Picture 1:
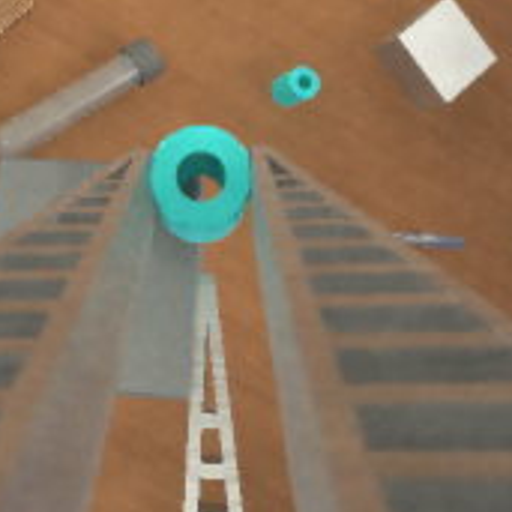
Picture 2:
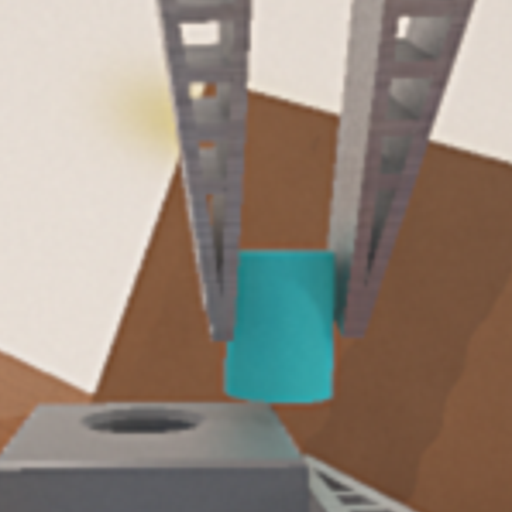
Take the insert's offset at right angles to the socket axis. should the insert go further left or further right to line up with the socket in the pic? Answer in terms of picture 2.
further left

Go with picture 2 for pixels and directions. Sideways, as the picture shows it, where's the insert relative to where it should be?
Too far right

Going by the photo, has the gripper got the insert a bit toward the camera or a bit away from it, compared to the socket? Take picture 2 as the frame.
A bit away from the camera, 11.5 mm.

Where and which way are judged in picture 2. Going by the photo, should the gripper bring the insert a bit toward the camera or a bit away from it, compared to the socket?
A bit toward the camera, 11.5 mm.
